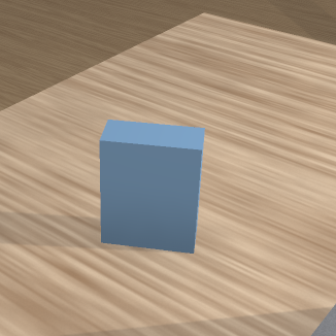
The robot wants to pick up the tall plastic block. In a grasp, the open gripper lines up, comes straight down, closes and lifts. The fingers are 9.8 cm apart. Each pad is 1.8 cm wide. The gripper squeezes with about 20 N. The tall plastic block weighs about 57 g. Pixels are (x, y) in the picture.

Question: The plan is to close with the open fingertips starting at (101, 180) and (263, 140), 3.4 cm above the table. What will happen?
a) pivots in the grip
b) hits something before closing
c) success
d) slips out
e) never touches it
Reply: b
